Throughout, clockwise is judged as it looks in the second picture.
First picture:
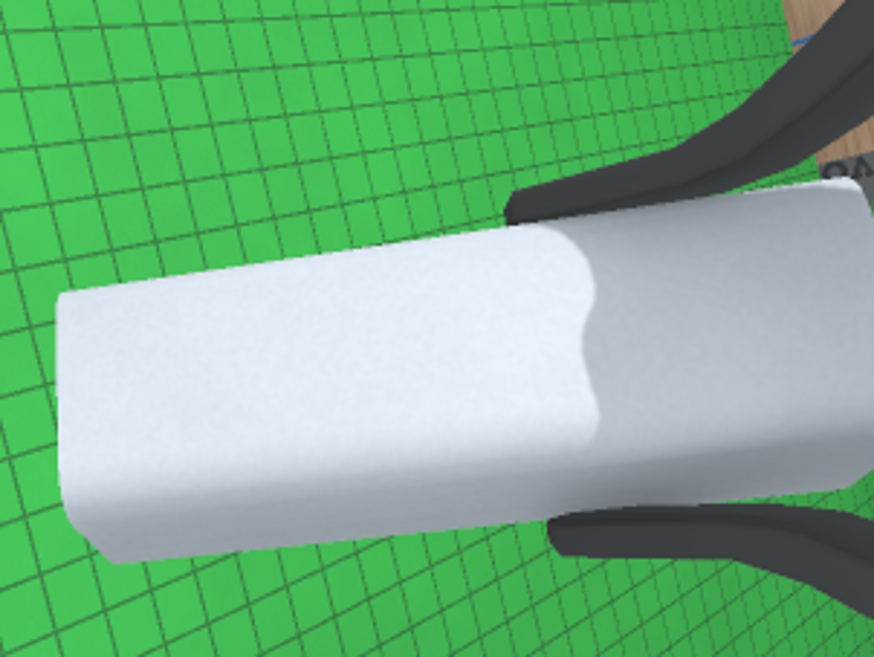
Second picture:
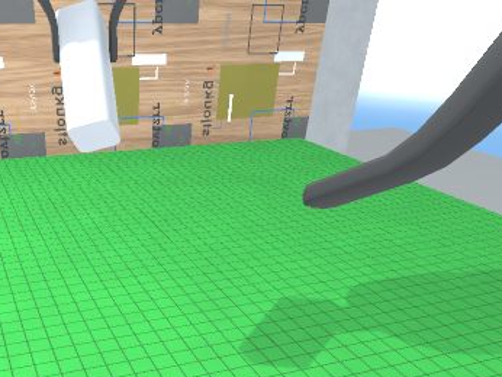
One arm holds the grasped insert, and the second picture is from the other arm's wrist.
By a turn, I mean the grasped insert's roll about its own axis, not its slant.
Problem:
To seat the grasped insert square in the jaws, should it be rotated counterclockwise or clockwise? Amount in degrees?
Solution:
Clockwise, 22 deg
